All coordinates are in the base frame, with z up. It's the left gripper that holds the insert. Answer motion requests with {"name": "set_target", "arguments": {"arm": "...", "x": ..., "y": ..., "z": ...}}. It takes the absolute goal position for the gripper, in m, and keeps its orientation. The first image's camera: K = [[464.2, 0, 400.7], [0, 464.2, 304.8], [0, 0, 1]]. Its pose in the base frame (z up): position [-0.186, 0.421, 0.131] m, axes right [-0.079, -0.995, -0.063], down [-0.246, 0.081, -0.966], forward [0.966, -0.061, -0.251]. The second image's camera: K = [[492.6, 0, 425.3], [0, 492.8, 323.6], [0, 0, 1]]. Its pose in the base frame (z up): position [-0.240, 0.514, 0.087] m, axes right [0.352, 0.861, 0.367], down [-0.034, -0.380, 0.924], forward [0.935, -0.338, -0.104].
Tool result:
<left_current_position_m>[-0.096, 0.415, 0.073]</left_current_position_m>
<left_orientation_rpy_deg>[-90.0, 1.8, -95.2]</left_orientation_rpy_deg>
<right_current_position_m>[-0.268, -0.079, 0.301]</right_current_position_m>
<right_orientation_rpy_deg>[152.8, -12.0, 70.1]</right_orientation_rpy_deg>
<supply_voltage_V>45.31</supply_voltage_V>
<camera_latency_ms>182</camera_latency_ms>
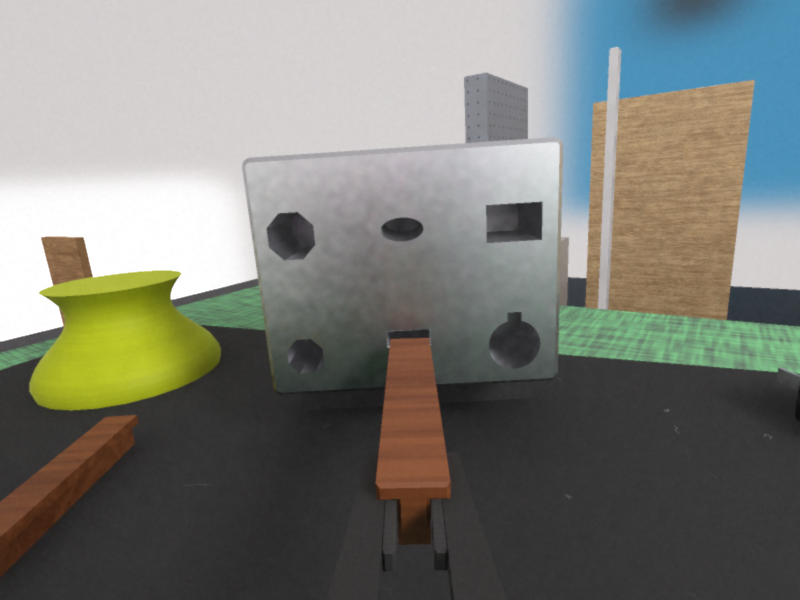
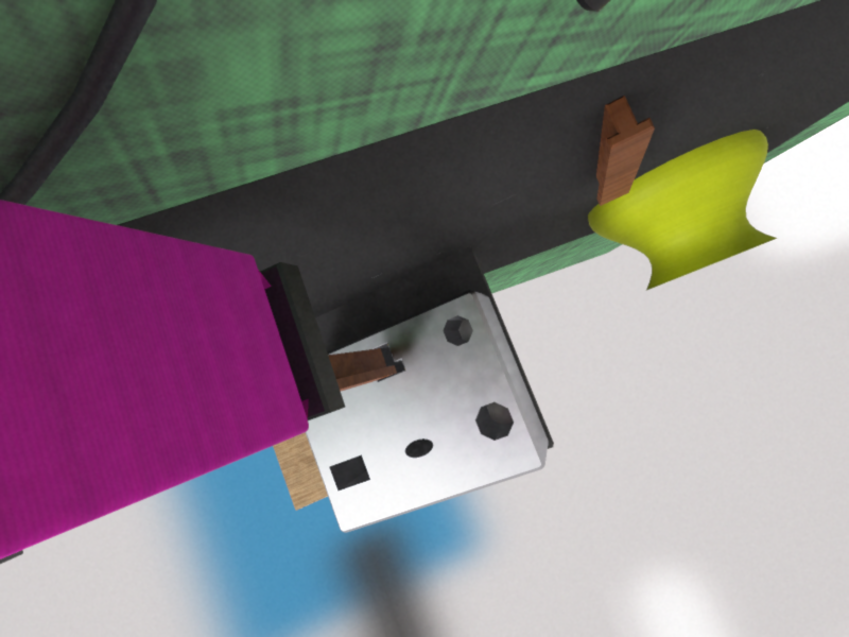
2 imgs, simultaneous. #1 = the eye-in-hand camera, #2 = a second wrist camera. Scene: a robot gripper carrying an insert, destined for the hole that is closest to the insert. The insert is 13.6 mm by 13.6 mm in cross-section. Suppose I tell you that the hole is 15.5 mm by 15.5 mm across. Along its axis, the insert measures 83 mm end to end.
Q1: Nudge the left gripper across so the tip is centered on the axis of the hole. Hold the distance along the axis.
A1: {"name": "set_target", "arguments": {"arm": "left", "x": -0.096, "y": 0.415, "z": 0.072}}
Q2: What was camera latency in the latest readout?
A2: 182 ms
